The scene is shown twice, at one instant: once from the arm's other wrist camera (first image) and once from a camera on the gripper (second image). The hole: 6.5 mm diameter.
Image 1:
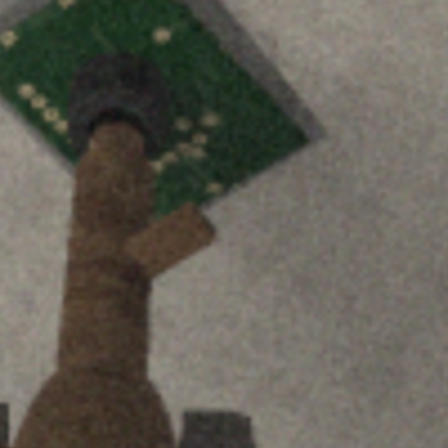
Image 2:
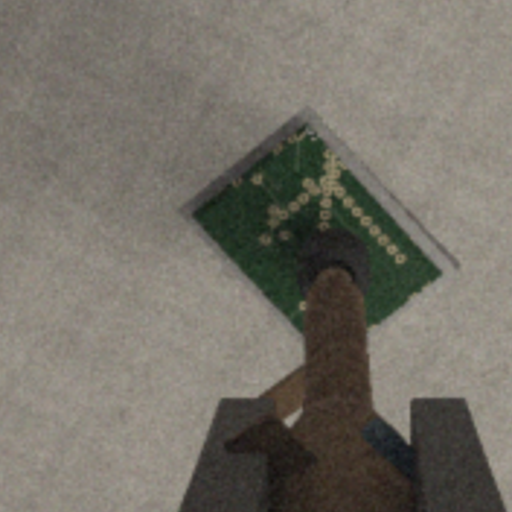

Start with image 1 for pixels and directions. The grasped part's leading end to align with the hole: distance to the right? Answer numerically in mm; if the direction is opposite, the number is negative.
0.0

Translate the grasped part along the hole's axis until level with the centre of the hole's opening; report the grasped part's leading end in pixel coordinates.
[117, 132]

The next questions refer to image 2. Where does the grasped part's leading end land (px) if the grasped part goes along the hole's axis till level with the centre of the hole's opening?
[333, 279]

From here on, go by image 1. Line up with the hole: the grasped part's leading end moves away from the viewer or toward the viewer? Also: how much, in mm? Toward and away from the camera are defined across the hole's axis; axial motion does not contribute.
0.0 mm

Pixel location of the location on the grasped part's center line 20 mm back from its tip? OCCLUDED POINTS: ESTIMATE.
[109, 253]

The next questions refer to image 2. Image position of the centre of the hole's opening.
[333, 279]

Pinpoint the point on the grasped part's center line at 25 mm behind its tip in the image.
[336, 364]

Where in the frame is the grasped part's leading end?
[333, 284]

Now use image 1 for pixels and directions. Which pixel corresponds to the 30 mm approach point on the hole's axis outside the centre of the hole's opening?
[112, 315]

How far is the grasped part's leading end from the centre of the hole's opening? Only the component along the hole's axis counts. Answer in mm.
2.0 mm

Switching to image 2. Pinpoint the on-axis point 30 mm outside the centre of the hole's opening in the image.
[332, 366]

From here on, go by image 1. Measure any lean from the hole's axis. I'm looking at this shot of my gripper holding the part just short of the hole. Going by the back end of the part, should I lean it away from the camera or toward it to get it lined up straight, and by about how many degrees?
Away from the camera, 3°

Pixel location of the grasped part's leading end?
[117, 143]

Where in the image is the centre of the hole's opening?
[117, 132]
